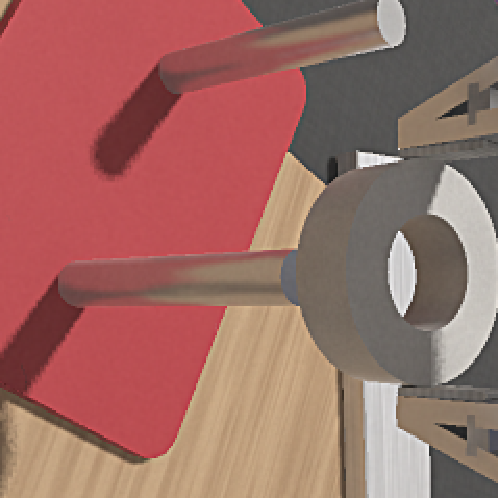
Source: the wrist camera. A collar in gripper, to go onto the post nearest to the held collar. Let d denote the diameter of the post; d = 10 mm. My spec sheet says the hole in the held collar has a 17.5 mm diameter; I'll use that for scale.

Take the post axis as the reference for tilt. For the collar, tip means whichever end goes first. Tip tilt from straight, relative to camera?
10° away from the camera.
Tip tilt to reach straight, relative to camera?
10° toward the camera.
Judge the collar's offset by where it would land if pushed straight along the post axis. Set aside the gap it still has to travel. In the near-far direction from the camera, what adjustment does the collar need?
Move it farther from the camera.
